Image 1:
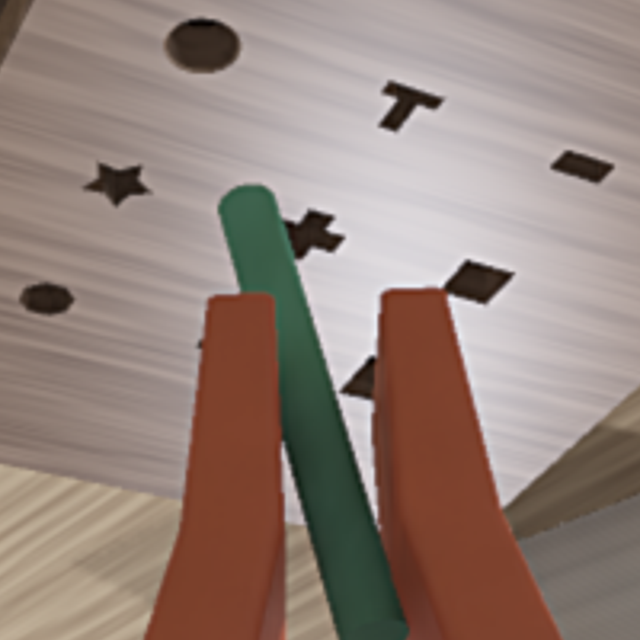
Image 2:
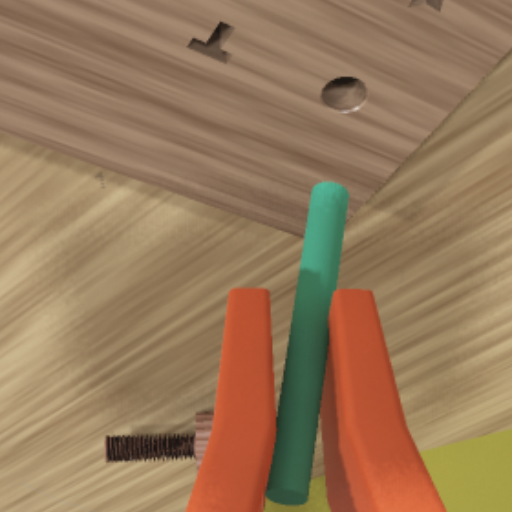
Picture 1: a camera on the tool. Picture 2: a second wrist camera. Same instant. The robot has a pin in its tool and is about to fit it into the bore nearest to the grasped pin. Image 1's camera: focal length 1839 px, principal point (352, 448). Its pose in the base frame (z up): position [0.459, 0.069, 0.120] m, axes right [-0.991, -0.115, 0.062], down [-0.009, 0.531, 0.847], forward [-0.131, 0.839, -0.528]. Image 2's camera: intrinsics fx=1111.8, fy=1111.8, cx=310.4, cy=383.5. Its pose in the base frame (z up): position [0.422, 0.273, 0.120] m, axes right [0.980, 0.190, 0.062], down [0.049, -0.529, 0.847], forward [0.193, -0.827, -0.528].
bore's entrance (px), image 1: (202, 46)
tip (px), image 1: (246, 205)
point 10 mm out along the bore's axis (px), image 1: (204, 141)
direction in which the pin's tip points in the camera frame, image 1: [-0.24, -0.78, 0.58]
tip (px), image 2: (330, 193)
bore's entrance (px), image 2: (344, 95)
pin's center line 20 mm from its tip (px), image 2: (309, 338)
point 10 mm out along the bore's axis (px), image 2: (351, 153)
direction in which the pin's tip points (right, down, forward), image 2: [0.12, -0.88, 0.46]
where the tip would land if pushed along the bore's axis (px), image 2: (321, 95)
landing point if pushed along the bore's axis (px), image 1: (240, 44)
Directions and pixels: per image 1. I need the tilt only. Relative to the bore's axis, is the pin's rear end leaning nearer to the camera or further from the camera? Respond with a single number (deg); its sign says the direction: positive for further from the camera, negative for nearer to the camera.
-5
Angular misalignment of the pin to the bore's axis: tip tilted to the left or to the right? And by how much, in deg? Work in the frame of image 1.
left, 10 degrees
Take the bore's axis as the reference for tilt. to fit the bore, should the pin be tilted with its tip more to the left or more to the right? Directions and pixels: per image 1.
right
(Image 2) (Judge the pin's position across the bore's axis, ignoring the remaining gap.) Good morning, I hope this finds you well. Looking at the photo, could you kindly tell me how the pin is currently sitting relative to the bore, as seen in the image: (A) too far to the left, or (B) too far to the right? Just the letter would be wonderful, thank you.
A
